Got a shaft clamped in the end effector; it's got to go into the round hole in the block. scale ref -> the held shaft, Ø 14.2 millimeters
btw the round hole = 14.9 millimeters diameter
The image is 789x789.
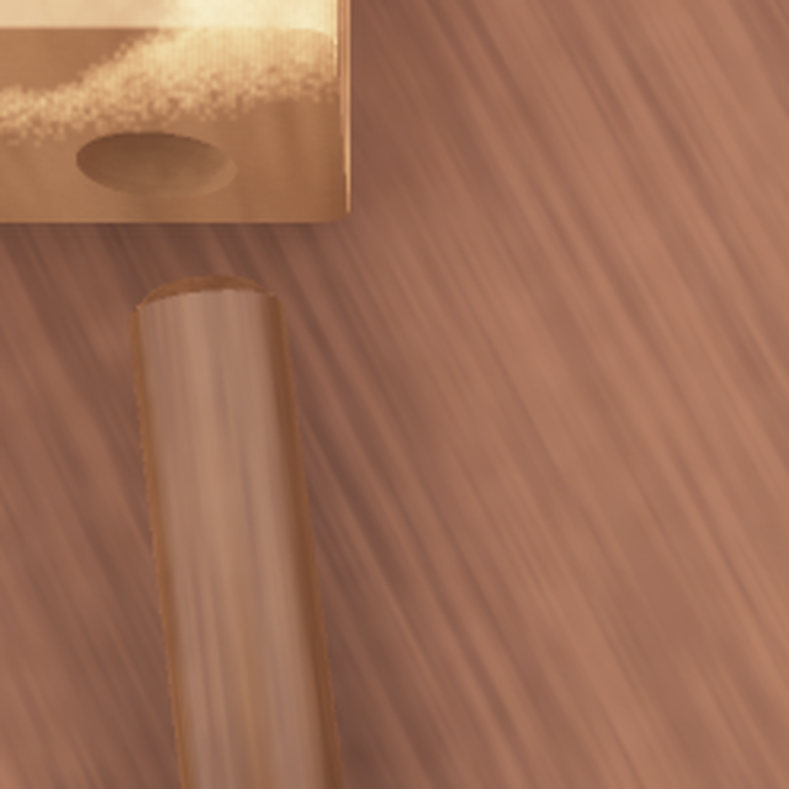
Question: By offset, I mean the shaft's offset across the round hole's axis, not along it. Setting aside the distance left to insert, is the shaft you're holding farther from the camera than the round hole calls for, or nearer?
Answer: Nearer

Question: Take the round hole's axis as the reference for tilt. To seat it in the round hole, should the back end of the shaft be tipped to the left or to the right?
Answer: left

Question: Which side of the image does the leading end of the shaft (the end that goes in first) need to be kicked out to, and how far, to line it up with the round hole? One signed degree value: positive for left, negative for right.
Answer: -8°

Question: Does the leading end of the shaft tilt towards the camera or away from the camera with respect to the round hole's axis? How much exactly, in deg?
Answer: 1 degree towards

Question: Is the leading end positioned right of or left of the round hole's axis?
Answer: Right
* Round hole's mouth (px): (156, 166)
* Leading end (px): (203, 293)
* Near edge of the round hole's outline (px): (156, 132)
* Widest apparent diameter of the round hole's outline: 161 px
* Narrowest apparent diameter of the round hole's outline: 65 px
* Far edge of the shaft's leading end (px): (202, 310)
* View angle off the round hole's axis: 67 degrees
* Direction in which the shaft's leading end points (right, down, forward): [-0.13, -0.99, 0.10]
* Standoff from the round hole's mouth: 12.9 mm
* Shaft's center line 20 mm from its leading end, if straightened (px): (199, 509)
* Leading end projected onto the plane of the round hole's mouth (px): (206, 160)
